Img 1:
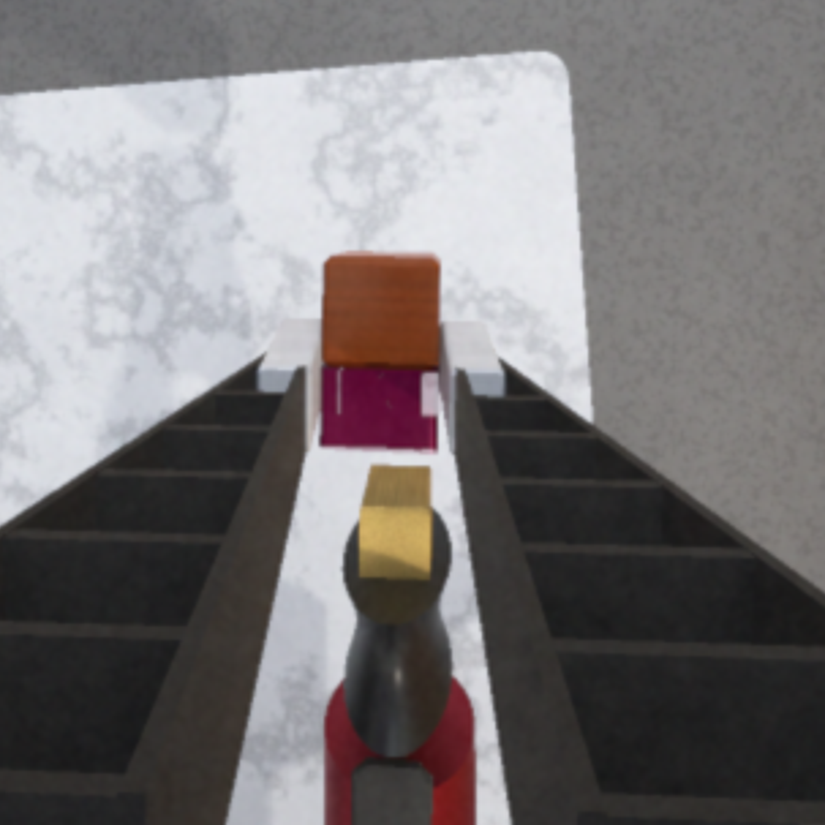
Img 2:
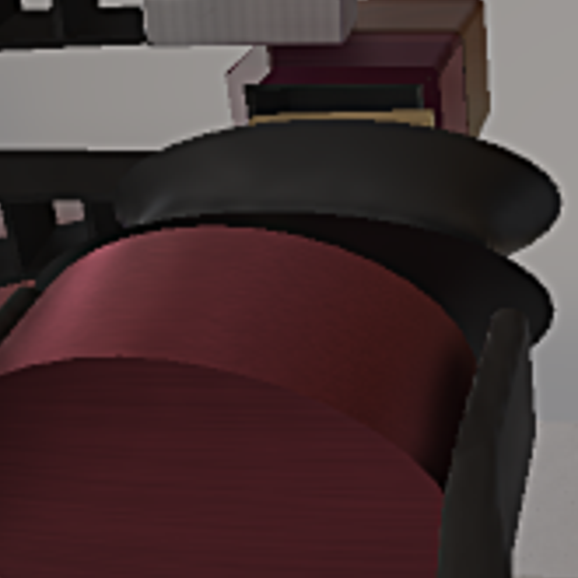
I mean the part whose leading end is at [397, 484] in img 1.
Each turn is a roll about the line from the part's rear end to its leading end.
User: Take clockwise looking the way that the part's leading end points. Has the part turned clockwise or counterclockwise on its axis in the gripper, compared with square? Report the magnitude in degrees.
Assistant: 0°
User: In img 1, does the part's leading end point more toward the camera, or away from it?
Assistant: Toward
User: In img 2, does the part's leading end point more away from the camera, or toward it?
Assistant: Away
